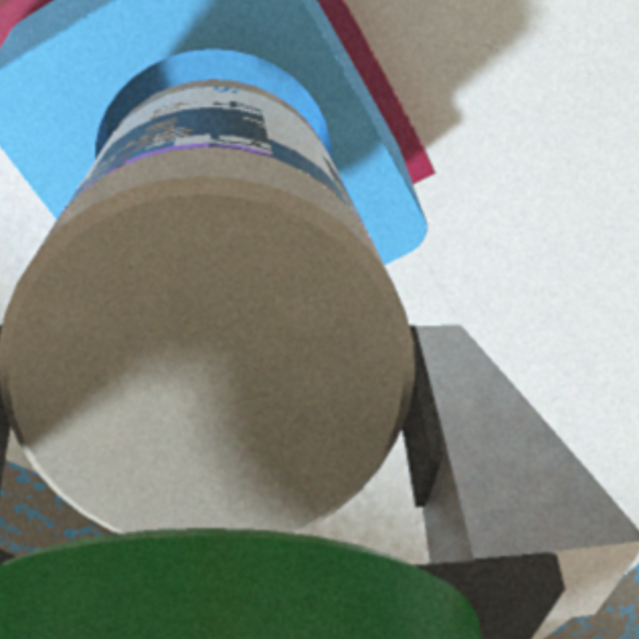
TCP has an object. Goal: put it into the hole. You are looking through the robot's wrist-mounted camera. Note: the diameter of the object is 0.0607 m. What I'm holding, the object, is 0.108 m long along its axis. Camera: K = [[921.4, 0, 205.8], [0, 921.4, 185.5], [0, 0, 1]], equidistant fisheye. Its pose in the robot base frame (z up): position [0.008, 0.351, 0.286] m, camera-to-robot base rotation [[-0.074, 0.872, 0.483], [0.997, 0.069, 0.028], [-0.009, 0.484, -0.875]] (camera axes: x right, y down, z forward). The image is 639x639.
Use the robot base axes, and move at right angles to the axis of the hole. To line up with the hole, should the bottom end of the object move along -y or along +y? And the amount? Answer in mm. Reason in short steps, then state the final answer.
Move right ≈ -0.6 mm, along [-0.07, 1.00, 0.00]
Move to the far side ≈ 0.0 mm, along [1.00, 0.07, 0.00]
y: -0.6 × 1.0 + 0.0 × 0.07 = -0.6 mm
=> 0.6 mm -y

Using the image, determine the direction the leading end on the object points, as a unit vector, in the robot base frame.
[0.26, 0.03, -0.97]

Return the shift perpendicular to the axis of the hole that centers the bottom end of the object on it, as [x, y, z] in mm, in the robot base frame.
[0.0, -0.6, 0.0]

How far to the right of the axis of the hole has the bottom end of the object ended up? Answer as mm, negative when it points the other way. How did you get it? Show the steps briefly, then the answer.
Leading end at (214, 197), hole at (212, 160)
Gap along the axis ≈ 20.0 mm
Pushed straight in, it lands at (214, 161)
Its miss has a component of 2.2 px right
Scale that way ≈ 3.67 px/mm
Offset = 2.2 / 3.67 = 0.6 mm
=> 0.6

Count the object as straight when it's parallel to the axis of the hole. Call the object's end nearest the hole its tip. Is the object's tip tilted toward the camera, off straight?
No.

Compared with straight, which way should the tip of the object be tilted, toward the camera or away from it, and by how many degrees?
Toward the camera, 15°

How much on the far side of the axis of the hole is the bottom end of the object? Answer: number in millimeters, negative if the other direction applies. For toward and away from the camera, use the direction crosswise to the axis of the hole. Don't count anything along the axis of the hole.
0.0

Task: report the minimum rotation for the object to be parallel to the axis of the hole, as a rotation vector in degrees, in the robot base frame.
[-2, 15, 0]
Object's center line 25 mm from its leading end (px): (213, 224)
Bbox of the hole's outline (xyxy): [95, 50, 330, 259]
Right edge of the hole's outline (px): (330, 161)
